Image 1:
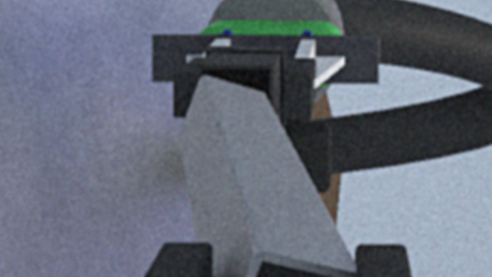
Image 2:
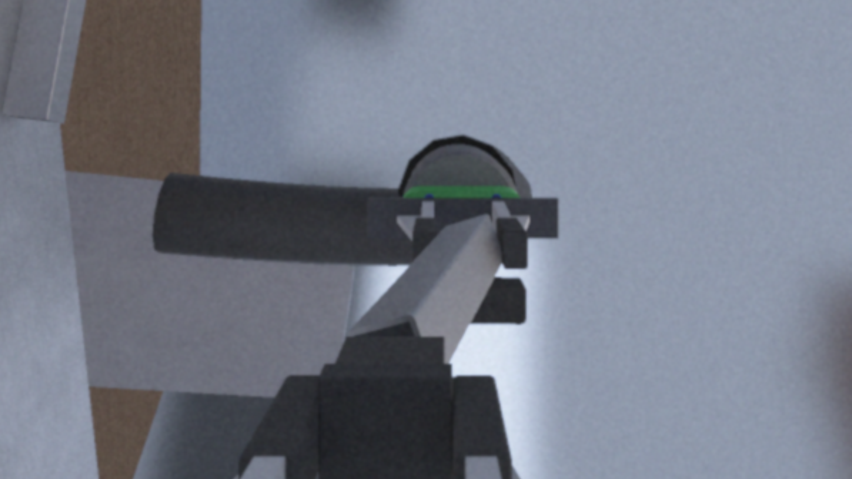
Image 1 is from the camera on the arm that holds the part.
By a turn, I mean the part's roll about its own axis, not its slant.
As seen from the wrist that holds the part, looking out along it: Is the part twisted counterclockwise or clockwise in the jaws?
Clockwise
